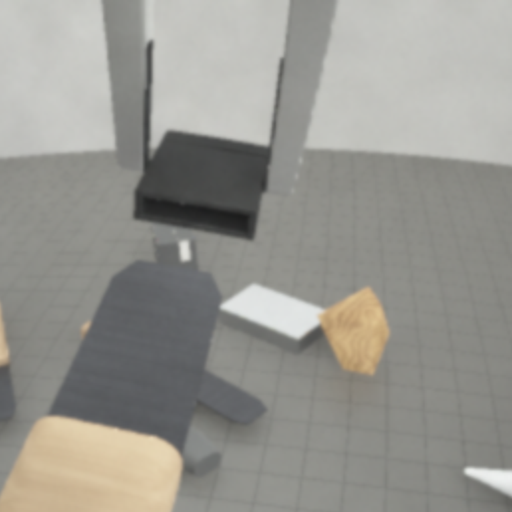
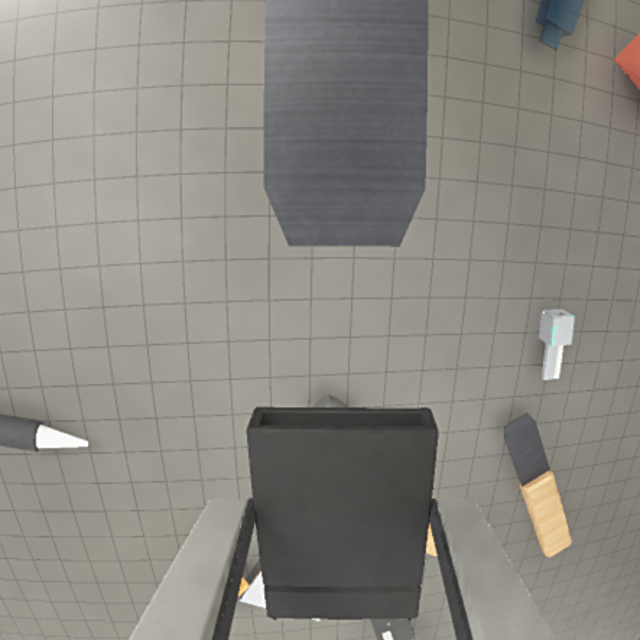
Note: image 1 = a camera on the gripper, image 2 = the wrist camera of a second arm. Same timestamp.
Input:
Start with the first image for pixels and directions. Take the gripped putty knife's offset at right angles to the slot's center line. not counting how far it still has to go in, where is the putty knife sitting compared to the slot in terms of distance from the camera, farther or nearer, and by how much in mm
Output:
nearer, 1.4 mm
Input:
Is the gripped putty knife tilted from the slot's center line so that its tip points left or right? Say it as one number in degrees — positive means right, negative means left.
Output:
-0.2
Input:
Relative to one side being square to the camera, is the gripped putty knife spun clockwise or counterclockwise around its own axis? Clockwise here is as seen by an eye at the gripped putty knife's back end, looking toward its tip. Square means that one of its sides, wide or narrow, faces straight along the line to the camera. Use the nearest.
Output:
Counterclockwise
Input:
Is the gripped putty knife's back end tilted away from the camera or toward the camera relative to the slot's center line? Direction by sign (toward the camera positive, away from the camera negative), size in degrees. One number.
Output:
-0.1
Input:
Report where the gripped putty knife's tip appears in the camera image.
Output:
[174, 267]
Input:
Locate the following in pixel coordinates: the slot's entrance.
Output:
[194, 214]
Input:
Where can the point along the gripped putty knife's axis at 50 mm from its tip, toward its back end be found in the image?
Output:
[111, 440]
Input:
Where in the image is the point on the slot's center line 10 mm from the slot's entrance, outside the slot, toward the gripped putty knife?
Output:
[187, 234]
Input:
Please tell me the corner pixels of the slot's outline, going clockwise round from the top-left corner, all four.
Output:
[141, 197], [249, 216], [247, 233], [140, 214]
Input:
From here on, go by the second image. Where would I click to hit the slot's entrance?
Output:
[342, 418]
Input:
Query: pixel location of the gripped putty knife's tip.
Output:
[344, 245]
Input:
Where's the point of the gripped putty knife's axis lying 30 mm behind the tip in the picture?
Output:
[346, 28]
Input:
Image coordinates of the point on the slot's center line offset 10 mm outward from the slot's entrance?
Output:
[342, 356]
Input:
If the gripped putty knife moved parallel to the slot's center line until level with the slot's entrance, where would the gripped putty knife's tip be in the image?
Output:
[342, 422]
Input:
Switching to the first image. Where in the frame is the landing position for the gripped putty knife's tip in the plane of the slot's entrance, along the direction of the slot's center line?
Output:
[194, 209]
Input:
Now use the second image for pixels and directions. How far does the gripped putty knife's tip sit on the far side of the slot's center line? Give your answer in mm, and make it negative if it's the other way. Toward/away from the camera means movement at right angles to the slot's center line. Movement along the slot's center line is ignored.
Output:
-1.5
